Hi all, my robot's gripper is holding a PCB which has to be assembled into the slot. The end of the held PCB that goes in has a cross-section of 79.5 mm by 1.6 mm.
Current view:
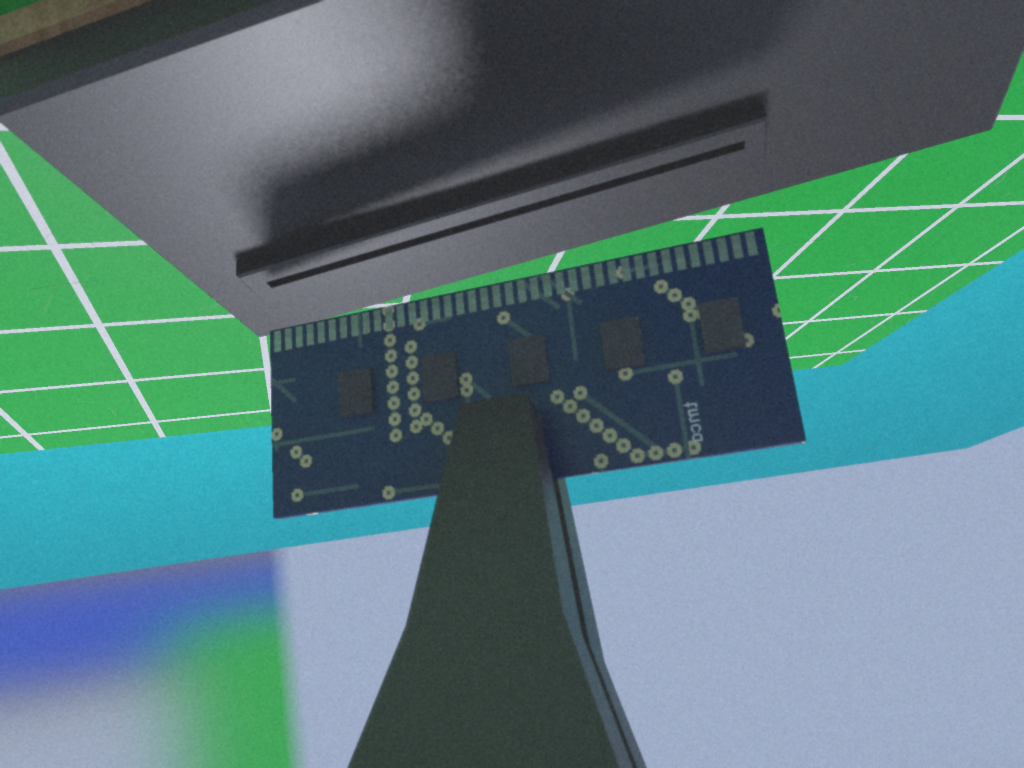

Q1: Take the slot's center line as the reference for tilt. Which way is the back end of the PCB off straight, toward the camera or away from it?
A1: Away from the camera, by 10°.
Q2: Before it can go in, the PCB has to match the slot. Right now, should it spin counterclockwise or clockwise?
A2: clockwise
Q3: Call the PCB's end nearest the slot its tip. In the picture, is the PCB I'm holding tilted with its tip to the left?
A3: No
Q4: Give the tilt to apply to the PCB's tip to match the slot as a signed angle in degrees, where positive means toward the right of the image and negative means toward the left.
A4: -4°
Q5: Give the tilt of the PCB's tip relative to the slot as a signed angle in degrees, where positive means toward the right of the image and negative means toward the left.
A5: +4°
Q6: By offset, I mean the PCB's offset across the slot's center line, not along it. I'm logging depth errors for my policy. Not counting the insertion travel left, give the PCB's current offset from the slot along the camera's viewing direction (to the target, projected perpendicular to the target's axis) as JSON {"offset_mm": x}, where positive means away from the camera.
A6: {"offset_mm": 1}
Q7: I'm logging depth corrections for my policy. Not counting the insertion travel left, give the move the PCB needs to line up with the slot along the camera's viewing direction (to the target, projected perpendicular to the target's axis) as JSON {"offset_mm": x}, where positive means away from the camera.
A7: {"offset_mm": -1}
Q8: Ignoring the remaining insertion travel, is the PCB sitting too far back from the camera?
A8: Yes.
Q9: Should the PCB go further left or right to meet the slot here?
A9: right
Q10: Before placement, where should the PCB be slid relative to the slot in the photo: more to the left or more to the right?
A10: It should be slid more to the right.
